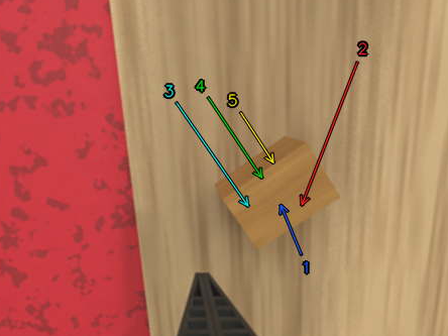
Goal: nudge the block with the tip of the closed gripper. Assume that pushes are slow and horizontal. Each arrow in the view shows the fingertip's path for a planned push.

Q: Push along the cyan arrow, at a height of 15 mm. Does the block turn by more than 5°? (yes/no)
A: yes
